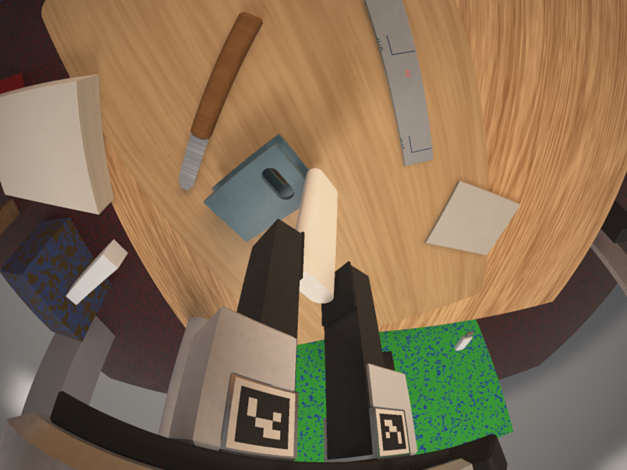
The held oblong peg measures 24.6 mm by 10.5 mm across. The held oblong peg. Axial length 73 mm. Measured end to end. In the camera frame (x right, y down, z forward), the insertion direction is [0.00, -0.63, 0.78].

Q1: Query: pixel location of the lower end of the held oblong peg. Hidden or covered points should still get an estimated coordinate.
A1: (322, 184)
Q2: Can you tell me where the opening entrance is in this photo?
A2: (278, 184)
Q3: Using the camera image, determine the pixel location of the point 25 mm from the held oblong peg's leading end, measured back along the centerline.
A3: (319, 211)
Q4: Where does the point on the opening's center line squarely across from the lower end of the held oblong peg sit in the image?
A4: (277, 187)
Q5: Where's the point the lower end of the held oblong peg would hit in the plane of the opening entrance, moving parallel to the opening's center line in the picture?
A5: (322, 181)
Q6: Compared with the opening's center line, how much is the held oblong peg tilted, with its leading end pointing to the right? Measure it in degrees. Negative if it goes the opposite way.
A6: +4
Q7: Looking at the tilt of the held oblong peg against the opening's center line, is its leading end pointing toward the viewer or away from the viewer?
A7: Toward
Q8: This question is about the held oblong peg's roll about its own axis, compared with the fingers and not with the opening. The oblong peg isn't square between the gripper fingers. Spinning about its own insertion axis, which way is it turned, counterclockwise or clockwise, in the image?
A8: clockwise
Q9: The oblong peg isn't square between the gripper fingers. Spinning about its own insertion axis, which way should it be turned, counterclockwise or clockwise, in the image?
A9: counterclockwise
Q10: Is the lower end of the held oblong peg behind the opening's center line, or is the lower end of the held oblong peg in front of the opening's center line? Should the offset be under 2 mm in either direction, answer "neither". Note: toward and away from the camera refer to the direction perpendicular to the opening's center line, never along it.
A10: In front
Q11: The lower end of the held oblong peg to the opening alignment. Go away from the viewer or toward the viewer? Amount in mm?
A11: 4.9 mm away
